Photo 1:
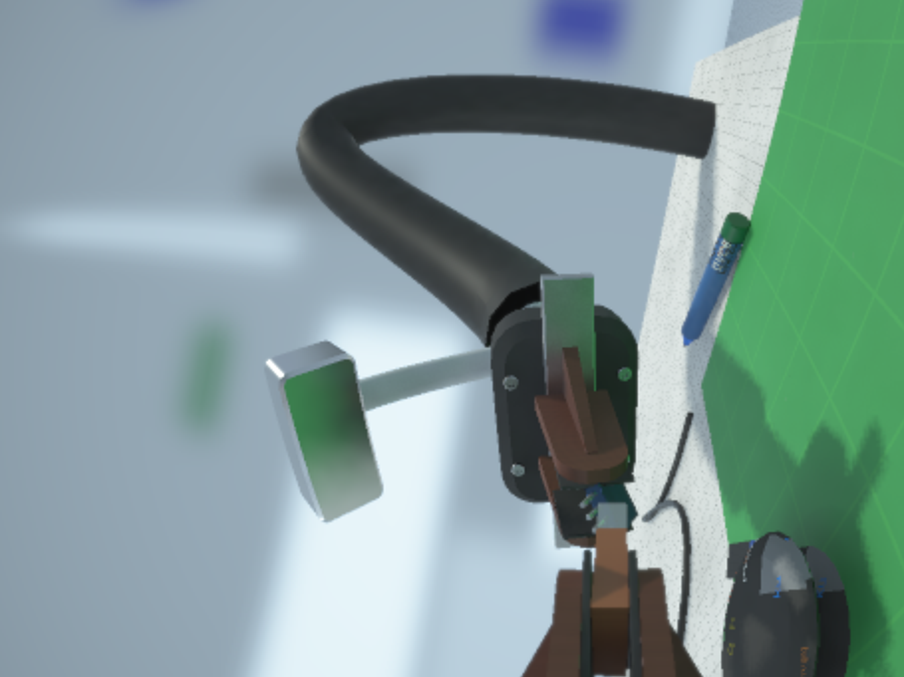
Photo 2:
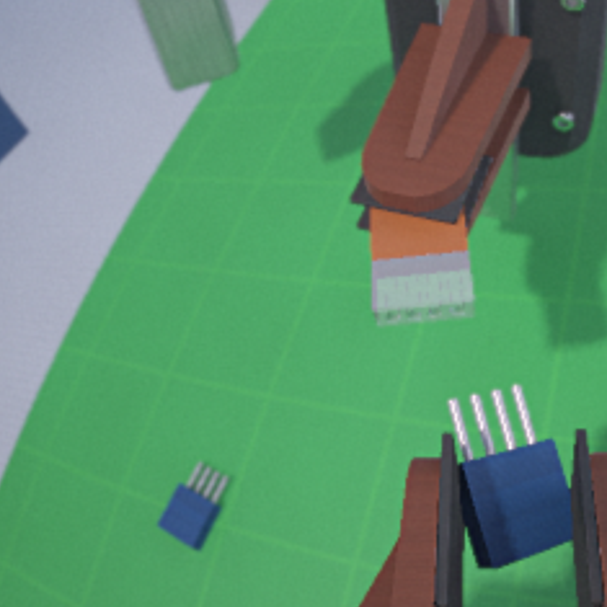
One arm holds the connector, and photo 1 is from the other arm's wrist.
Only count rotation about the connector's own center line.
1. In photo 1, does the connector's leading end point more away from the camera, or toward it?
toward

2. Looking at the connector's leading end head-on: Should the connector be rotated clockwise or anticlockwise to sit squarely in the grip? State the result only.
clockwise

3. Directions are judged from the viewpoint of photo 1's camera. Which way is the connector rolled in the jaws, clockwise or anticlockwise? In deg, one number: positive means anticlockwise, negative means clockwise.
32

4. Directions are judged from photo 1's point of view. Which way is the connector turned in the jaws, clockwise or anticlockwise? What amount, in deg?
anticlockwise, 32 degrees
